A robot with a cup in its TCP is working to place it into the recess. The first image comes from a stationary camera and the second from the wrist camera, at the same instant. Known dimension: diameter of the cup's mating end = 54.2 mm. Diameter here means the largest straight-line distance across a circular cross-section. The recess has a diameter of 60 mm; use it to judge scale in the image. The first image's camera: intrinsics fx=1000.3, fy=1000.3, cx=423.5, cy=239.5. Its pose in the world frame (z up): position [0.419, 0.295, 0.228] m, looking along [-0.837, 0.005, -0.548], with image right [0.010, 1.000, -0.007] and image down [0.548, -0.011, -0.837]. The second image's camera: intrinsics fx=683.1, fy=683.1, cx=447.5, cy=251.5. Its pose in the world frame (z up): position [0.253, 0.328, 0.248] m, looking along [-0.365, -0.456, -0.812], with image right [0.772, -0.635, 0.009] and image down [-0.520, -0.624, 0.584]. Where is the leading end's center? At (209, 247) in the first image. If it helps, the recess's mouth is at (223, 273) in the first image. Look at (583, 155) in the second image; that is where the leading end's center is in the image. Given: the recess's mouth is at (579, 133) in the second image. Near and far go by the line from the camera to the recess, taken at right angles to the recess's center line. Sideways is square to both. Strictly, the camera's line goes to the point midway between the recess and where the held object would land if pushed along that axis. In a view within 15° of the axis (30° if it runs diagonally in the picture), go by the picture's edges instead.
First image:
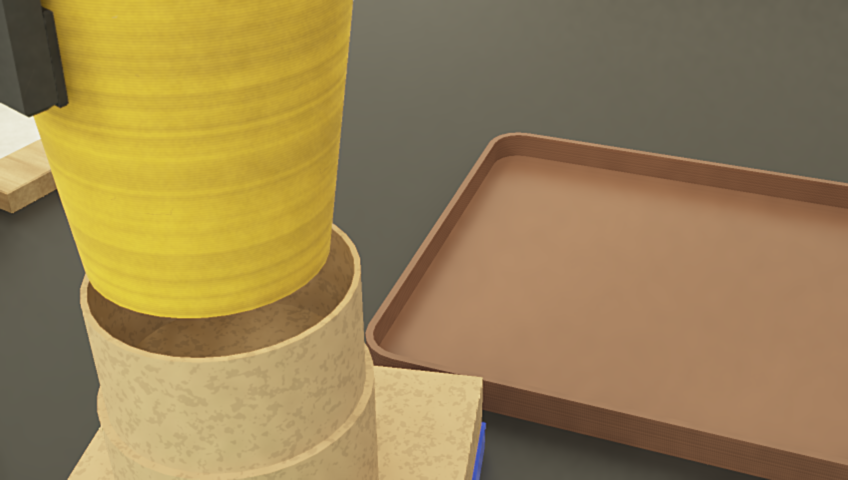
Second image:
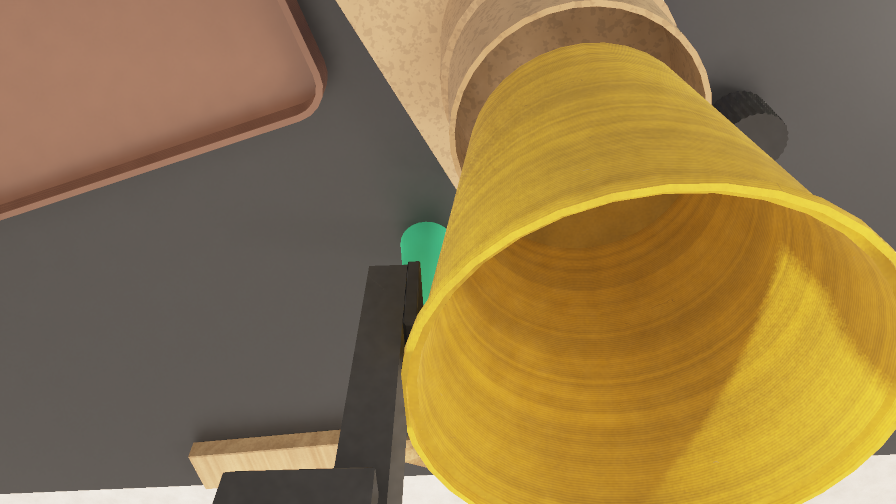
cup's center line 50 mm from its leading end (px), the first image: (186, 35)
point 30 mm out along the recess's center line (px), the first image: (206, 156)
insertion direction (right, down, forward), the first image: [0.01, 0.84, 0.55]
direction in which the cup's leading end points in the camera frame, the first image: [-0.02, 0.85, 0.52]
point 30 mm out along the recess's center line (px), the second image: (603, 198)
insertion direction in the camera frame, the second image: [-0.01, -0.58, 0.81]
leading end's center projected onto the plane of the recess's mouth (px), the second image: (579, 144)
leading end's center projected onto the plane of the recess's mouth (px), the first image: (213, 269)
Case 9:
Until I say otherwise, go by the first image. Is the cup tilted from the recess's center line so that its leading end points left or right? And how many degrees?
left, 2°
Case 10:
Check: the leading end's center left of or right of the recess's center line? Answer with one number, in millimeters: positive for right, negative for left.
-2.1
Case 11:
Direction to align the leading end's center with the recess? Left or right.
right
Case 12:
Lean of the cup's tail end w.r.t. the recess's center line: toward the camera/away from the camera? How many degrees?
away, 1°
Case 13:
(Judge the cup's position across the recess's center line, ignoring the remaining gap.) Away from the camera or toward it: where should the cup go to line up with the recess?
Toward it
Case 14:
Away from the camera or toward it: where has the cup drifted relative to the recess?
Away from it
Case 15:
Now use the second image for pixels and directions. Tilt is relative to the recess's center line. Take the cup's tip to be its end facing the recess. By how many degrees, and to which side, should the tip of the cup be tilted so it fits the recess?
2° to the left
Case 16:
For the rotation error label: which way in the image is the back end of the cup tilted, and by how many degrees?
Left, 2°
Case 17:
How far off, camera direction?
2.9 mm too far from the camera.
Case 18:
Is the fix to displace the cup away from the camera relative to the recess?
No
